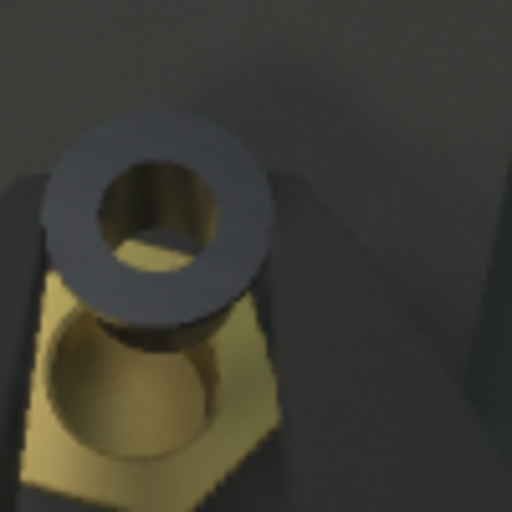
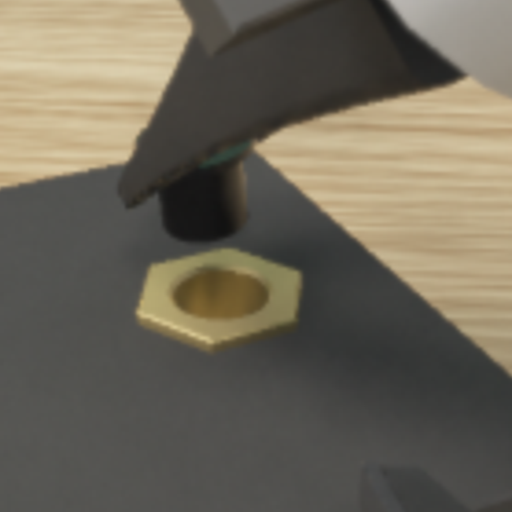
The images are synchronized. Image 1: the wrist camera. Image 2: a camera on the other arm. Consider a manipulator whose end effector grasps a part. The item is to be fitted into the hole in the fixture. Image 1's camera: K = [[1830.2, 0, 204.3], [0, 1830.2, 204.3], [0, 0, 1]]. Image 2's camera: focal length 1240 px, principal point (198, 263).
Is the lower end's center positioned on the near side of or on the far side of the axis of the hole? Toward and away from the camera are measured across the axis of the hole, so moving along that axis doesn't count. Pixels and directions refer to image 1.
far side
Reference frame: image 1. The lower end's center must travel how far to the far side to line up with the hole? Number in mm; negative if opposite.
-6.6
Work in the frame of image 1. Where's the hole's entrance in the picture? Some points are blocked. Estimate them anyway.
(136, 371)
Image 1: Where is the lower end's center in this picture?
(161, 278)
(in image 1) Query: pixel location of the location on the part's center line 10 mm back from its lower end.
(159, 244)
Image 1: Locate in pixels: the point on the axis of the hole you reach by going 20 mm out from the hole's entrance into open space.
(151, 314)
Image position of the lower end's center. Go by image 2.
(205, 219)
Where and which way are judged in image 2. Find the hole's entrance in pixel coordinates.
(220, 291)
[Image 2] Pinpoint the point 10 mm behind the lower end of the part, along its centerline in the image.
(199, 174)
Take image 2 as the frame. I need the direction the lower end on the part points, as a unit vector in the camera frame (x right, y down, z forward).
[0.11, 0.82, 0.56]
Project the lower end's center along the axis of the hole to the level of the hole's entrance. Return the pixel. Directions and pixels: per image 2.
(206, 274)
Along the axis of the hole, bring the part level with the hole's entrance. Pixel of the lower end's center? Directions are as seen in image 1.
(151, 315)
